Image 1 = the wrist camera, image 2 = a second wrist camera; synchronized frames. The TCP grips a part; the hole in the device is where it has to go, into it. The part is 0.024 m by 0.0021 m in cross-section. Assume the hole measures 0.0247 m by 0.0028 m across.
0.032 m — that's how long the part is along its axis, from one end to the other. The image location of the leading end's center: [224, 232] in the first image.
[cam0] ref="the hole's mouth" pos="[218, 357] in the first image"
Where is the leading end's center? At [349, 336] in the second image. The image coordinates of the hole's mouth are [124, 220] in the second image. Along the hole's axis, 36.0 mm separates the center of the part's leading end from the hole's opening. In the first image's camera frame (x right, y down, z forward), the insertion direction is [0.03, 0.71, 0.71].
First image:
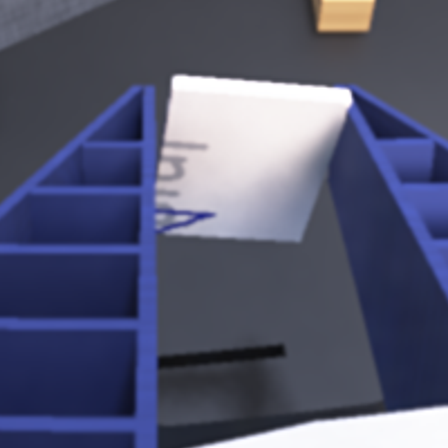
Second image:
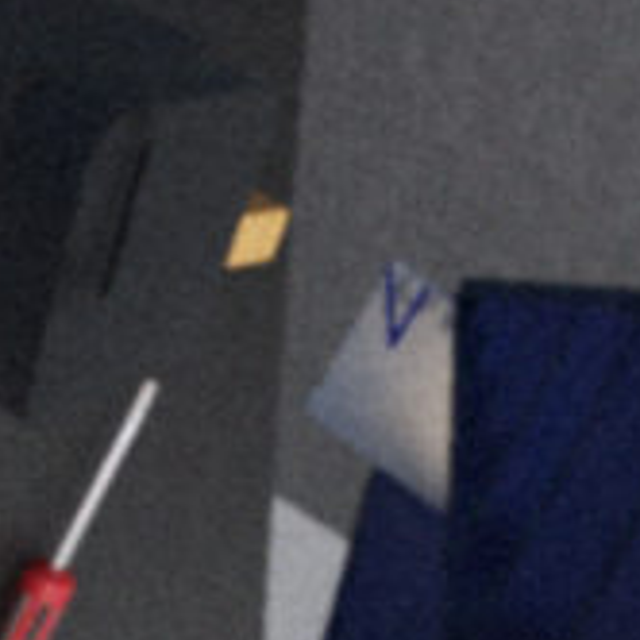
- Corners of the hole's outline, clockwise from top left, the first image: [149, 356], [284, 343], [286, 356], [150, 369]
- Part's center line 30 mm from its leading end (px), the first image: [260, 98]
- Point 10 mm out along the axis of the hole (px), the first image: [219, 327]
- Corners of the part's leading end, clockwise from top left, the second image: [391, 261], [397, 259], [309, 406], [303, 409]
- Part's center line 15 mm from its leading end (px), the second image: [442, 403]
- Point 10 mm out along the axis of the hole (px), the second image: [182, 251]
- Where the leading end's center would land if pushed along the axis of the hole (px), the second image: [129, 219]
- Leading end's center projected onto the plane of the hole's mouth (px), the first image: [217, 351]

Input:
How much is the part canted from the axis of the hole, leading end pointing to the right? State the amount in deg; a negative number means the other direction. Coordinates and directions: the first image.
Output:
-8

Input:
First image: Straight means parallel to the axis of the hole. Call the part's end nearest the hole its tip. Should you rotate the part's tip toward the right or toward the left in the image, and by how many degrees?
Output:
Toward the right, 8°

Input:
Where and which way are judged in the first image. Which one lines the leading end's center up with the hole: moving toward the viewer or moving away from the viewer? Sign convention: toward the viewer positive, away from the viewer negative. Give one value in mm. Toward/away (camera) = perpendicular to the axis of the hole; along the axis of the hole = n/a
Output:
1.1

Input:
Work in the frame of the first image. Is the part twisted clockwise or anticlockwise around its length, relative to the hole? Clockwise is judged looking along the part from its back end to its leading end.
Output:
Clockwise

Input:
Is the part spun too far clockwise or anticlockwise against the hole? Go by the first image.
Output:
clockwise
